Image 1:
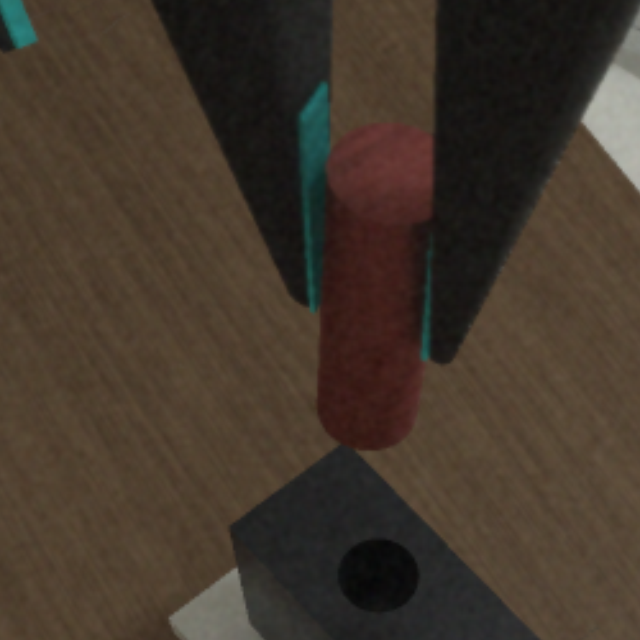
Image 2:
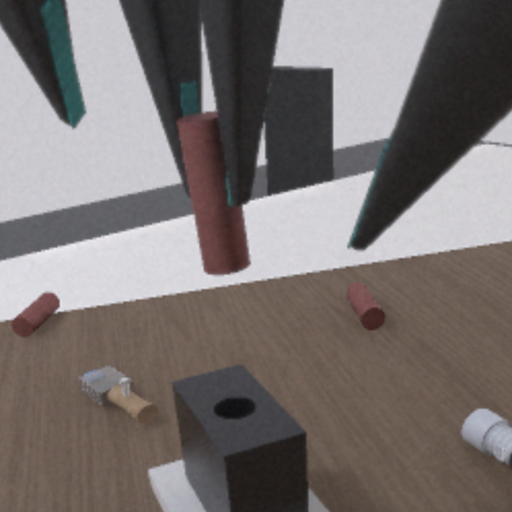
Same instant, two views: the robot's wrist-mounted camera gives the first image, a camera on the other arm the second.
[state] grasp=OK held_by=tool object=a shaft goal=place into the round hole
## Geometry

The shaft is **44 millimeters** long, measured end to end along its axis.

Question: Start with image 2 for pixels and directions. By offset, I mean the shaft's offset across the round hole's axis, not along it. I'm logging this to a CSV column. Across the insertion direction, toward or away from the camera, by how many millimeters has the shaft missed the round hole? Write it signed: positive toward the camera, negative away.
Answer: 2.2

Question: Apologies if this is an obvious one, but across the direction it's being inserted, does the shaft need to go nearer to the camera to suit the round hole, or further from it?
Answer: further

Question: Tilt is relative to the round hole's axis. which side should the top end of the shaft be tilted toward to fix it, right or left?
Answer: right

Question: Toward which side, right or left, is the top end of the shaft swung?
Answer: left

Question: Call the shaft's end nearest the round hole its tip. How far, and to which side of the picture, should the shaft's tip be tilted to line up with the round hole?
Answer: 4° to the left

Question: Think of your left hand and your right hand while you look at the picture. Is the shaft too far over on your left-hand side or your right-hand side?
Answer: It's too far over on the right-hand side.

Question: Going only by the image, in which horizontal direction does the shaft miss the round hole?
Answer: Rightward

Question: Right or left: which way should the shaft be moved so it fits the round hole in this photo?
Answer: left
